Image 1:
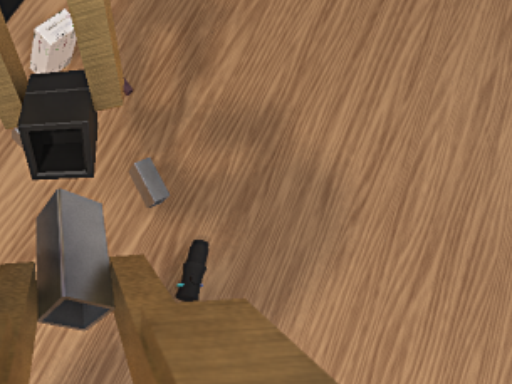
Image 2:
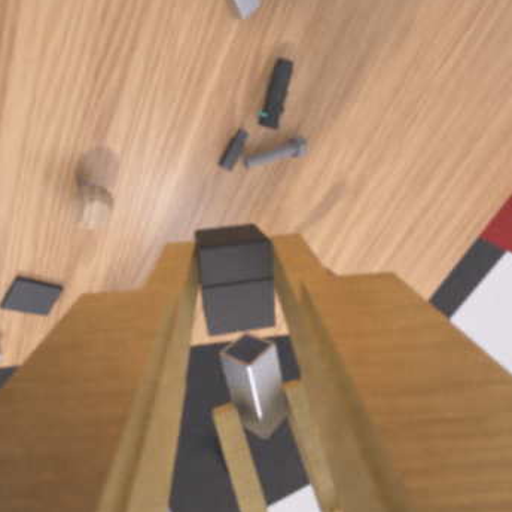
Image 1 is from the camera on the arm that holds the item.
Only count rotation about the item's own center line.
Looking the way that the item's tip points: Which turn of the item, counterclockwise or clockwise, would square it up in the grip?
Counterclockwise

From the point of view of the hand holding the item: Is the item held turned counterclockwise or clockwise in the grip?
Clockwise
